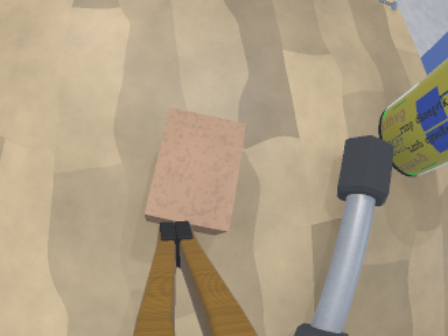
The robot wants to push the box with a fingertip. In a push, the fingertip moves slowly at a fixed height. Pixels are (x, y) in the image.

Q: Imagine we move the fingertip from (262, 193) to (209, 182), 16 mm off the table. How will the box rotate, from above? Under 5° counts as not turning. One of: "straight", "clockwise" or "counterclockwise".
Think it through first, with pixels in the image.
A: In the image, it goes mostly left.
The center of mass is at (193, 175).
The push's line passes through the center of mass.
Pushing left, through the center of mass, slides it with almost no turn.
Answer: straight
